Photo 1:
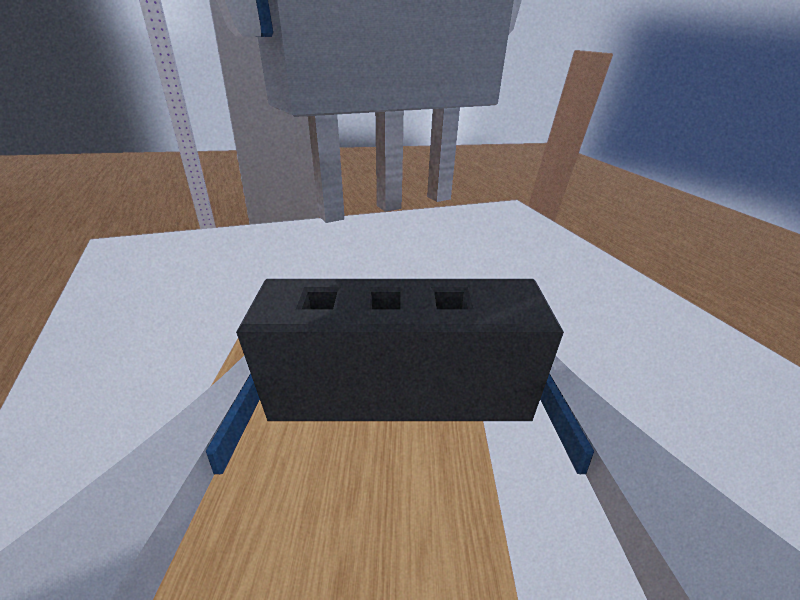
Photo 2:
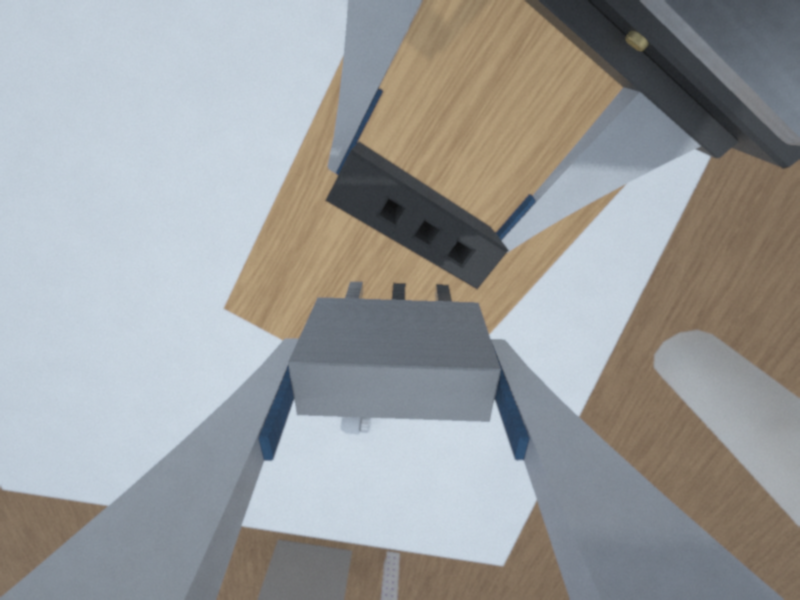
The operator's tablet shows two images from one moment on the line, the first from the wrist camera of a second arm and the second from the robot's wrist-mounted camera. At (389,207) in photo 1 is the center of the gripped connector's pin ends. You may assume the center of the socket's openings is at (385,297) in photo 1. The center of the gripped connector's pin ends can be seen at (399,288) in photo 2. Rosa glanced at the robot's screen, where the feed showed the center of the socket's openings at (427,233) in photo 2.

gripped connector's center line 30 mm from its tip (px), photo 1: (389,14)
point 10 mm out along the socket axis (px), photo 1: (383,248)
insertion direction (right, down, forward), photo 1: [0.00, 0.81, 0.59]
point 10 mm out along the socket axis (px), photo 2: (429,245)
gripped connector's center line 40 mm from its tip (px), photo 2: (393,387)
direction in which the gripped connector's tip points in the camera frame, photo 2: [0.02, -0.49, 0.87]
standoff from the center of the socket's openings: 1.12 cm
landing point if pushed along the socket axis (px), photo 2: (398,272)
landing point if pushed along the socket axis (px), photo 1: (390,257)
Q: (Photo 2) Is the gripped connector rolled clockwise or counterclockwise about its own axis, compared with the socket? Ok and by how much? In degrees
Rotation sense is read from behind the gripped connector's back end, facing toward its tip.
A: counterclockwise, 30°
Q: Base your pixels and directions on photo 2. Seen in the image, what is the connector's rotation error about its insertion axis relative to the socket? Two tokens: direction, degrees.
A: anticlockwise 30
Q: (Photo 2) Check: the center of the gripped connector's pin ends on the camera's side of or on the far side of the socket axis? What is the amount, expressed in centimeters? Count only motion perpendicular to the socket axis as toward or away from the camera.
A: far side, 1.13 cm
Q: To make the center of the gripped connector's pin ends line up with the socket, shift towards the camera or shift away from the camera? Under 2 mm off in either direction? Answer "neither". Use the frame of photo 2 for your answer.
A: towards
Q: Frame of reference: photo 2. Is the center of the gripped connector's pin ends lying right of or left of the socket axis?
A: left
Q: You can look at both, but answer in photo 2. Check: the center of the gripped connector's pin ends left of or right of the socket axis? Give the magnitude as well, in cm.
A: left, 0.97 cm
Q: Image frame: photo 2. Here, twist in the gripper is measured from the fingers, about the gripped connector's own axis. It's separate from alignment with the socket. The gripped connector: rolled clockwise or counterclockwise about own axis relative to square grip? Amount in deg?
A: clockwise, 1°
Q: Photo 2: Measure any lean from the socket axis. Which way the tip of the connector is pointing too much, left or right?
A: It points too much to the right.
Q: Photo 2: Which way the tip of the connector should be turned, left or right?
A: It should be turned to the left.
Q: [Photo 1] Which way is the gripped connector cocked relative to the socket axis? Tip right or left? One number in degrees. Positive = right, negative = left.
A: -1
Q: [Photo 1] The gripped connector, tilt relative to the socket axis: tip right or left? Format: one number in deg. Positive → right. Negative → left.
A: -1
